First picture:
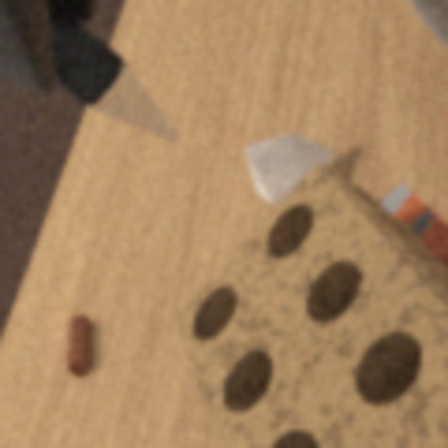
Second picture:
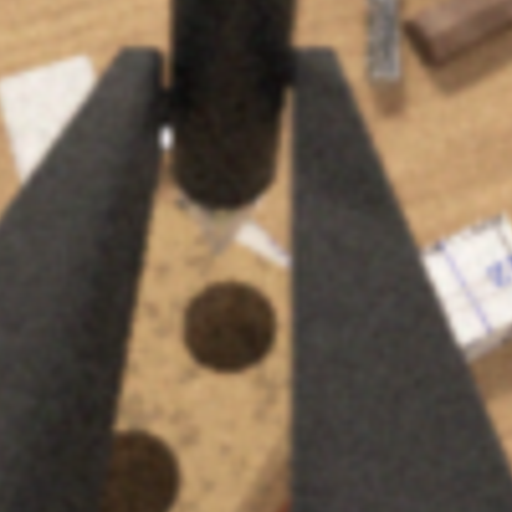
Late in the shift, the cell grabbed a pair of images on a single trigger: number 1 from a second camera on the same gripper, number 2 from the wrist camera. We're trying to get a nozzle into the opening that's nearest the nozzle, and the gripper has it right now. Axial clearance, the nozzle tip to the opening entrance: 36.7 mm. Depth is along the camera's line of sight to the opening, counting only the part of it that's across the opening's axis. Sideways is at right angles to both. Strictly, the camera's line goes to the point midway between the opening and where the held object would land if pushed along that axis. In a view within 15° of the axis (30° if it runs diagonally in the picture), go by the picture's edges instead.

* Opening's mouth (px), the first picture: [289, 230]
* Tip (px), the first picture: [175, 139]
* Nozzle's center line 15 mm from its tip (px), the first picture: [118, 93]
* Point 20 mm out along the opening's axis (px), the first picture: [225, 183]
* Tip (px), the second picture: [218, 246]
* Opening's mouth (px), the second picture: [229, 326]
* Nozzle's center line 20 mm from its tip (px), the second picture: [223, 157]
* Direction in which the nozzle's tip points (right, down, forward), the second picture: [-0.07, 0.63, 0.77]
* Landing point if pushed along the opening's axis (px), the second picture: [230, 346]
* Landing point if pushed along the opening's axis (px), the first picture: [299, 230]

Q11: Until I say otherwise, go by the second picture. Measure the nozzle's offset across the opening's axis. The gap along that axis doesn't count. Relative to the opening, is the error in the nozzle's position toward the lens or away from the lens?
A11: Toward the lens

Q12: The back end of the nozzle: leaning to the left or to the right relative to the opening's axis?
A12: Right

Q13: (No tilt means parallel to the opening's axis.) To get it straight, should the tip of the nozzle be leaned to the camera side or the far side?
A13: Lean it 5° to the far side.

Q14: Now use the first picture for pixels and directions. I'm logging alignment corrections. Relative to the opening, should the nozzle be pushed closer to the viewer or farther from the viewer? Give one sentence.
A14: It should be pushed farther from the viewer.

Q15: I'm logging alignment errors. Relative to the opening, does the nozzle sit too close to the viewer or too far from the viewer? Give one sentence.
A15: It sits too close to the viewer.

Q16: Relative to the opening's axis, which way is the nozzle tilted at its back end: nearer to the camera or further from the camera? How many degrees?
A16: Further, 7°

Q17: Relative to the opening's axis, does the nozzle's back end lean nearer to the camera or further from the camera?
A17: Further
